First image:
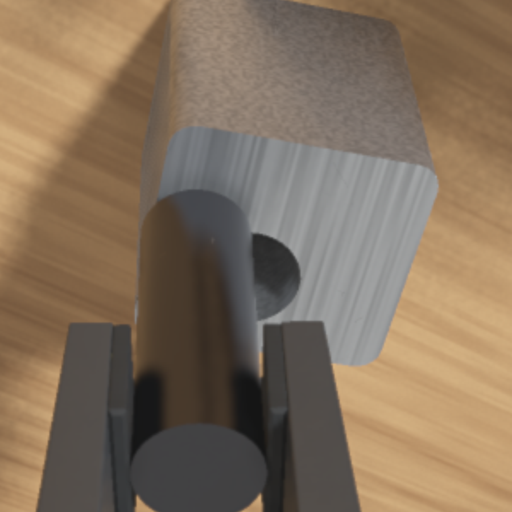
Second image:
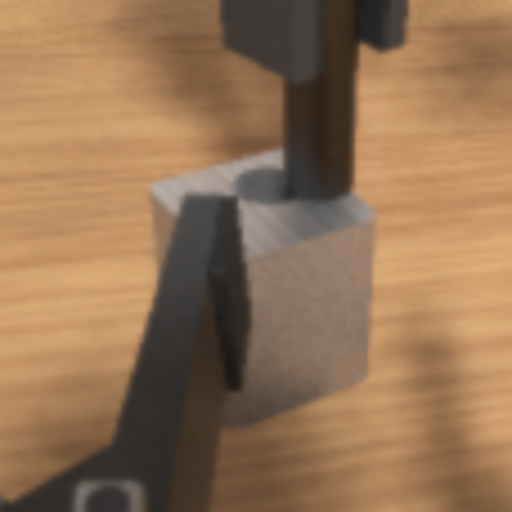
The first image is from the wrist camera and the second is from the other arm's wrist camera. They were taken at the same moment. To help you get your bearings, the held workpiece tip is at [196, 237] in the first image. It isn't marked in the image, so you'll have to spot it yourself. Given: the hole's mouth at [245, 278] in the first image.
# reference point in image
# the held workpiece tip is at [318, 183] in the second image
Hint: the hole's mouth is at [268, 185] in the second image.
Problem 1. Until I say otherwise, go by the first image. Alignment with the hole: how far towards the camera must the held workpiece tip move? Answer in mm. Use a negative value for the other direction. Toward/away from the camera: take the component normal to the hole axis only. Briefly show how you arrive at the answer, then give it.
The first image: tip at [196, 237], hole at [245, 278]
The second image: tip at [318, 183], hole at [268, 185]
Let g be the gap along the axis, d the offset away from the first image's camera, and s the offset to the right in the first image
s ≈ -6.9 mm
In the first image it looks -6.2 mm out along the axis: 0.58 g + 0.81 d + 0.02 s = -6.2
In the second image it looks 0.5 mm out along the axis: 0.86 g + 0.38 d - 0.34 s = 0.5
Solving: g = 1.7 mm, d = -8.7 mm
So: -8.7

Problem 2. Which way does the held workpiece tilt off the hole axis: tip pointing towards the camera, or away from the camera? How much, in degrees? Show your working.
Tip at [196, 237]
30 mm back along its center line: [197, 371]
If it were straight, that would be at [197, 371]
The difference has a component of 0.0 px towards the camera
At about 6.23 px/mm, that's 0.0 / 6.23 = 0.0 mm
Its rear end leans asin(0.0 / 30) = 0° that way
So: 0°

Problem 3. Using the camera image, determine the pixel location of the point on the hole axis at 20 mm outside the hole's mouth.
[250, 364]

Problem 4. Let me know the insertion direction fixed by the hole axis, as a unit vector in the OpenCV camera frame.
[-0.05, -0.66, 0.75]

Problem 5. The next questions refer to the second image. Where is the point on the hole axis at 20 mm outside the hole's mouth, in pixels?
[267, 105]

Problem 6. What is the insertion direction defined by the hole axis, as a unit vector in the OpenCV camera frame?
[-0.09, 0.81, 0.58]

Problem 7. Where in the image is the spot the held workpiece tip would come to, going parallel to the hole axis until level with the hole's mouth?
[318, 189]

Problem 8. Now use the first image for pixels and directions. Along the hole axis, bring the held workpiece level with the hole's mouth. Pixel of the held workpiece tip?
[196, 230]

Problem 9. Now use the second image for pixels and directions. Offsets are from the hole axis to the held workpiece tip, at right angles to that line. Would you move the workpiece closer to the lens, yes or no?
No

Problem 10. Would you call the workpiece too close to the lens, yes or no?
Yes
